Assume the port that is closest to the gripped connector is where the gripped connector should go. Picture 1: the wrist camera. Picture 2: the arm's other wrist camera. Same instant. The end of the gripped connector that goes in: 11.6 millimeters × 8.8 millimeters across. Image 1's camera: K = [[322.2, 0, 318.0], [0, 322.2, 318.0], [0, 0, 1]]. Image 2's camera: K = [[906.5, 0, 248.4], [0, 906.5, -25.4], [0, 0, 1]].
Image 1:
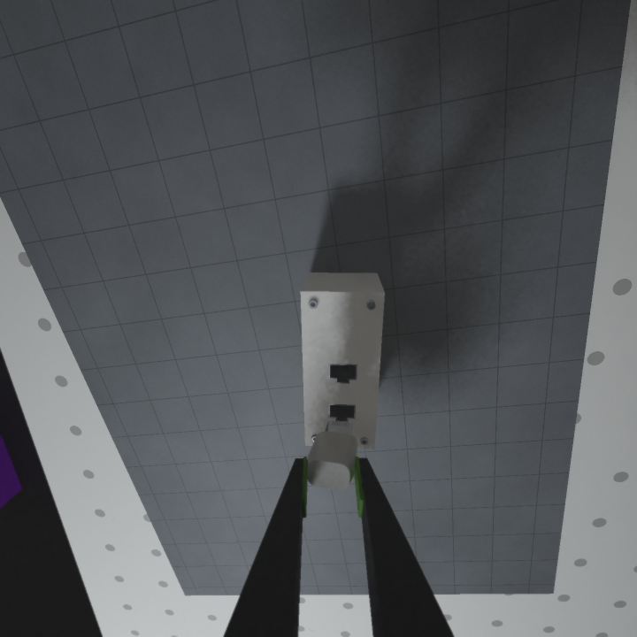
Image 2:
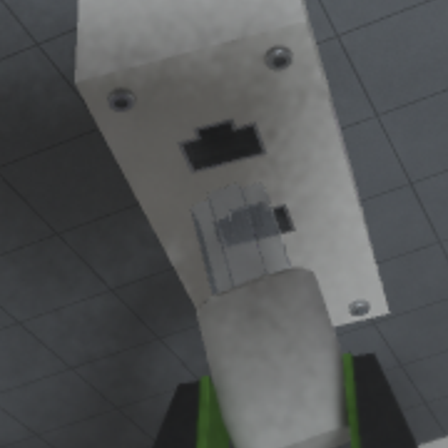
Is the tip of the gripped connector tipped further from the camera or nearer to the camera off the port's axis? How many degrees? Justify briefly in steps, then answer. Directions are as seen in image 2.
If it were straight, the gripped connector would be seen about 52° from end-on
It's seen about 64° from end-on
Its back end leans 64 - 52 = 12° further from the camera, so its tip points nearer to the camera
Answer: Nearer, 12°

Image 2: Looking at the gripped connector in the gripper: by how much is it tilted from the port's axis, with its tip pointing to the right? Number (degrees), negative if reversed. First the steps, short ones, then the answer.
Tip at (230, 201)
30 mm back along its center line: (287, 401)
If it were straight, that would be at (253, 390)
The difference has a component of 34.0 px to the right
At about 7.65 px/mm, that's 34.0 / 7.65 = 4.4 mm
Its back end leans asin(4.4 / 30) = 8° that way, so its tip points to the left
Answer: -8
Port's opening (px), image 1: (341, 411)
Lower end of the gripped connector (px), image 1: (340, 428)
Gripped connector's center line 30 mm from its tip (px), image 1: (330, 465)
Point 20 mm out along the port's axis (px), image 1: (341, 439)
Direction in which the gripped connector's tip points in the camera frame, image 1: [0.19, -0.13, 0.97]
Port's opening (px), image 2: (222, 148)
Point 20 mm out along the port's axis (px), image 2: (235, 251)
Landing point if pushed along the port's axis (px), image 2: (223, 144)
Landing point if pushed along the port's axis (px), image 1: (341, 412)
